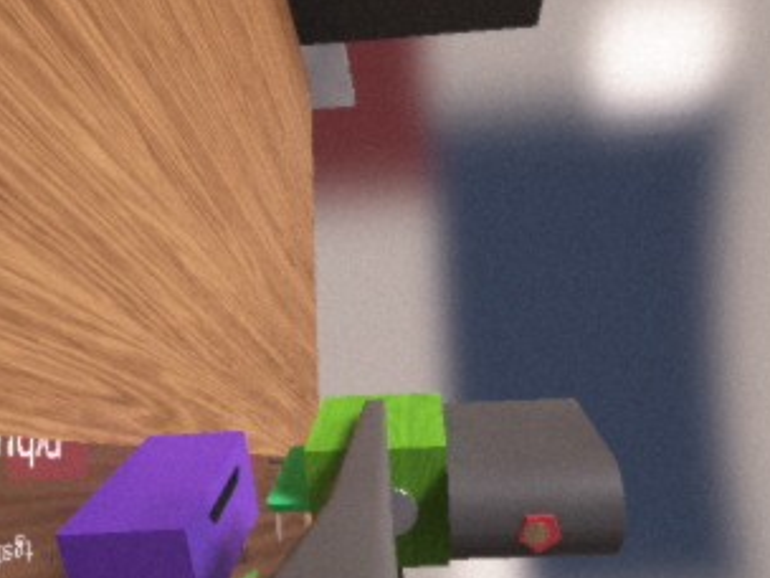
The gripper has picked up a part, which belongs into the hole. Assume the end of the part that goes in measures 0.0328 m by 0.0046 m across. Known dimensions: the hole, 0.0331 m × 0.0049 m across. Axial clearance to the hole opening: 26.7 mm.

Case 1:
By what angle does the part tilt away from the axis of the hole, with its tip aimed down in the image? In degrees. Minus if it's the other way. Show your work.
Tip at (280, 479)
50 mm back along its center line: (468, 472)
If it were straight, that would be at (468, 469)
The difference has a component of 3.6 px down in the image
At about 3.83 px/mm, that's 3.6 / 3.83 = 0.9 mm
Its tail end leans asin(0.9 / 50) = 1° that way, so its tip points up in the image
Answer: -1
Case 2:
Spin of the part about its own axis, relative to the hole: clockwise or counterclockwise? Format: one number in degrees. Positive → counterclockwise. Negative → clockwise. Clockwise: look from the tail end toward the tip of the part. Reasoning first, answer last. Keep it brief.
Across its tip, its midline runs from (279, 472) to (281, 486)
Matched to the hole, that would run from (279, 472) to (281, 486)
So it's rolled about 0°
Answer: 0
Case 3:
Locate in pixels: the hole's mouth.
(226, 494)
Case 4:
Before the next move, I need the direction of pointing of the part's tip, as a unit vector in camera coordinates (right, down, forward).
[-1.00, 0.04, 0.04]
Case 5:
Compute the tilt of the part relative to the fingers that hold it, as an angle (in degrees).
90°
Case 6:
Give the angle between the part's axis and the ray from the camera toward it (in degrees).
77°
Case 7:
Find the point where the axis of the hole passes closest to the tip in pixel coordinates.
(307, 490)
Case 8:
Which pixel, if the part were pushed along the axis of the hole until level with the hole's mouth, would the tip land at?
(181, 484)
